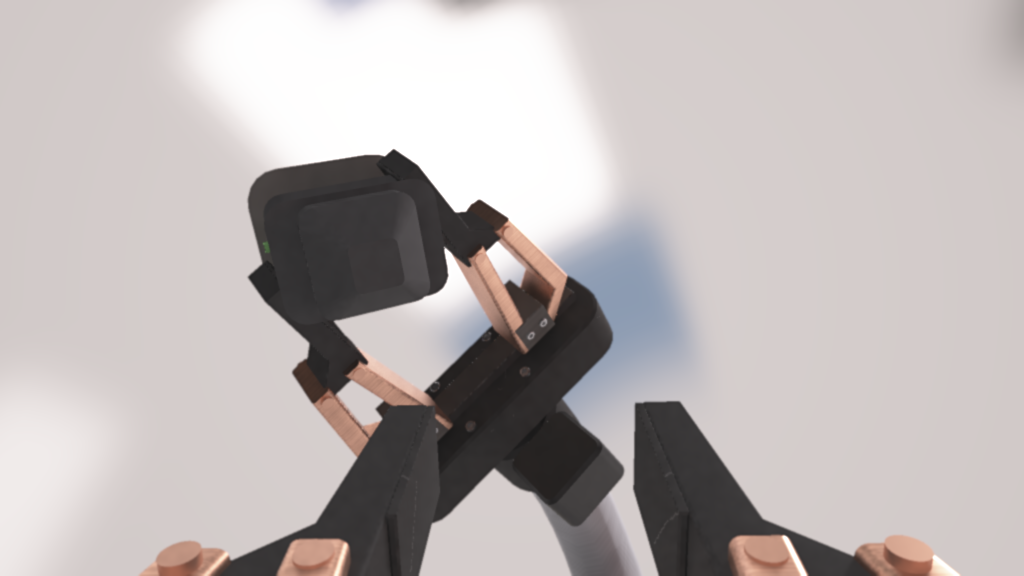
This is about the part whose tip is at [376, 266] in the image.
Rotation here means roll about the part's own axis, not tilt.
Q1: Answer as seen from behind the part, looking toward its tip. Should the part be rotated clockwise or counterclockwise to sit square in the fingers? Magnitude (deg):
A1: 31 degrees clockwise
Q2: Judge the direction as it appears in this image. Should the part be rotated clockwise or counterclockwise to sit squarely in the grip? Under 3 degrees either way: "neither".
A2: Counterclockwise
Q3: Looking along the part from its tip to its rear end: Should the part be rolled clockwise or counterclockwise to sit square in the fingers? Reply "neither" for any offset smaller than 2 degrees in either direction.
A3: Counterclockwise
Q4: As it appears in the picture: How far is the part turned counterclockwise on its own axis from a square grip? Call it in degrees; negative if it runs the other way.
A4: -31
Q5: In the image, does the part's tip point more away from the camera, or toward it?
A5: Toward
